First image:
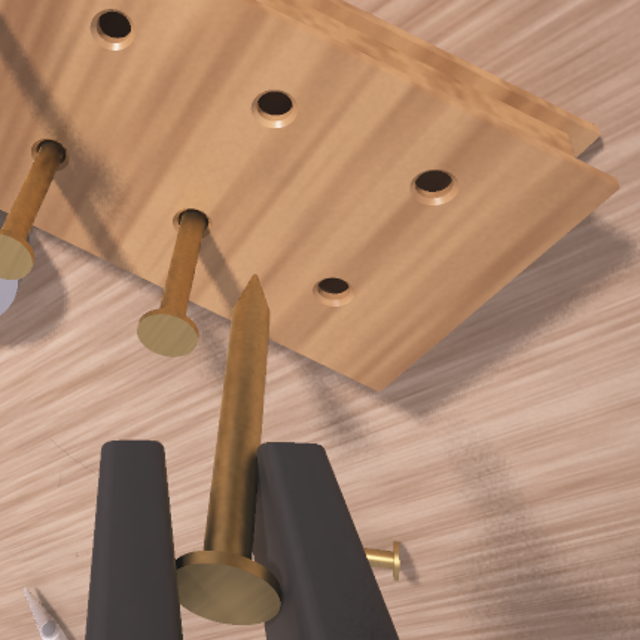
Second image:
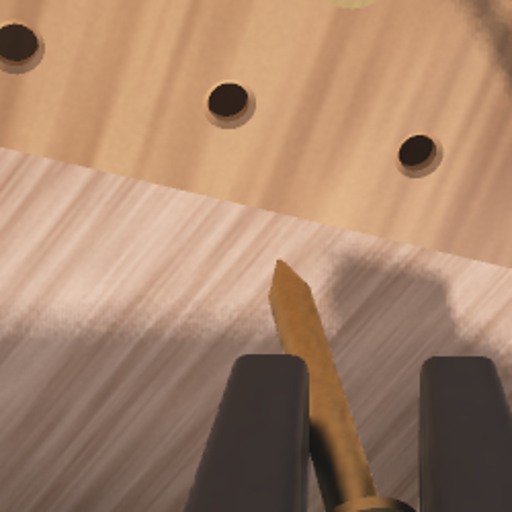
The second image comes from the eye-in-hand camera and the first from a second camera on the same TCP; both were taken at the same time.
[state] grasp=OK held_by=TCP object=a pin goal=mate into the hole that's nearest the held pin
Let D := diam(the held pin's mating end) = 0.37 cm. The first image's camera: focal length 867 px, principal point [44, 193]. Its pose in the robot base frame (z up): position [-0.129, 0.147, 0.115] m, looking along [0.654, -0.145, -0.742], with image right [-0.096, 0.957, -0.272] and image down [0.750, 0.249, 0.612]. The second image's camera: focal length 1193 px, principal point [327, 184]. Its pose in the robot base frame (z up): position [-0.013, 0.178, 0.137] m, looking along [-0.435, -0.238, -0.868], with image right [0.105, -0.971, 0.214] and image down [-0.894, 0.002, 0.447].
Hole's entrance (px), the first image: [274, 109]
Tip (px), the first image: [255, 276]
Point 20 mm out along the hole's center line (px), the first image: [261, 202]
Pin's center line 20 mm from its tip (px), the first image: [239, 429]
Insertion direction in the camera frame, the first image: [0.27, -0.61, 0.74]
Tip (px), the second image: [279, 261]
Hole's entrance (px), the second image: [229, 104]
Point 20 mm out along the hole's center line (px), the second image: [258, 184]
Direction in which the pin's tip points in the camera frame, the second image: [-0.19, -0.47, 0.86]
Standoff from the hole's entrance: 33.5 mm
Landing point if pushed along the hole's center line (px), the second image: [226, 112]
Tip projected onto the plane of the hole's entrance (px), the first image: [278, 104]
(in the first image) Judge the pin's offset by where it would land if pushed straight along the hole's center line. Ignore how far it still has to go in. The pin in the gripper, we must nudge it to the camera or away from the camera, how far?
Away from the camera, 0.9 mm.
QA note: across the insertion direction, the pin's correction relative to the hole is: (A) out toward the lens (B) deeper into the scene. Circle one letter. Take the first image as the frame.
B
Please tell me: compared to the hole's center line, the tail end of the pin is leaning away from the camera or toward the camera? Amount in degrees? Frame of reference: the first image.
Toward, 2°
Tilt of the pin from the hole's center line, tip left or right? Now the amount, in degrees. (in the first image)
Left, 1°
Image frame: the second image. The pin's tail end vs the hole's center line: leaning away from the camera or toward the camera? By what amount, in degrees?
Away, 1°
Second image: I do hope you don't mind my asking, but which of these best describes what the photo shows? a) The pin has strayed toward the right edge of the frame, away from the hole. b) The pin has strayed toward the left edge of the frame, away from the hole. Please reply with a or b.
b
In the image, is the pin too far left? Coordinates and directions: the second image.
Yes
